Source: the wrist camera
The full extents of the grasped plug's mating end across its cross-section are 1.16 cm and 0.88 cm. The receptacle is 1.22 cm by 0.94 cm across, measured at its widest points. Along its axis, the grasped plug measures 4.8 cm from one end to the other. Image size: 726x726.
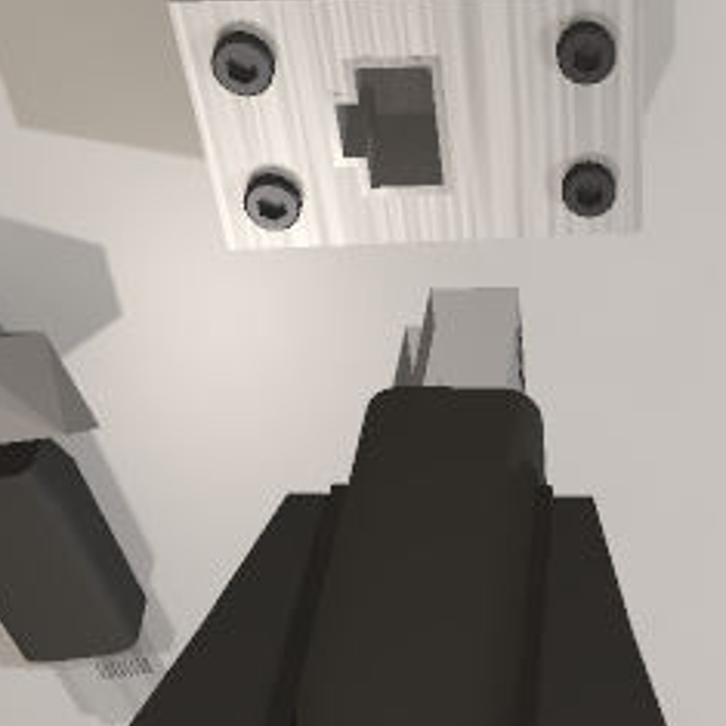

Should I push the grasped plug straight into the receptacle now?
Not yet. Swing the grasped plug's back end 6 degrees right, pivoting on its tip. Shift the grasped plug 7.0 mm left and 1.1 mm farther from the camera. Then slide it straight in.
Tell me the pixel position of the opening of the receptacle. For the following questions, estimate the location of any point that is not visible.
[400, 128]
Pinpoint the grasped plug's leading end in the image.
[480, 351]
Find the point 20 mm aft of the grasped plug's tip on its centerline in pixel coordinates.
[455, 522]
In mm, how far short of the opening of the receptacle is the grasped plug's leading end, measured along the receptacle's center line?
36.3 mm
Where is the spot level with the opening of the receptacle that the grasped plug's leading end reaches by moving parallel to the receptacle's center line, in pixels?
[473, 123]
